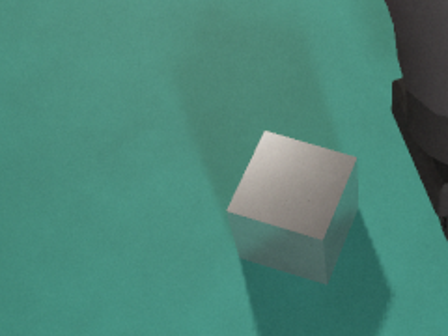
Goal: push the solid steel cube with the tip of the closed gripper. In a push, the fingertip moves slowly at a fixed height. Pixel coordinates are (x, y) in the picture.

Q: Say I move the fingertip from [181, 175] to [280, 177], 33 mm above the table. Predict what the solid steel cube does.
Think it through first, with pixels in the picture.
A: In the picture, it goes mostly right.
The center of mass is at [296, 208]. Projected to the push's height, it's at [295, 204].
The push's line passes above the center of mass.
Pushing right, above the center of mass, turns it clockwise.
Answer: It slides, and turns clockwise by about 25° (seen from above).
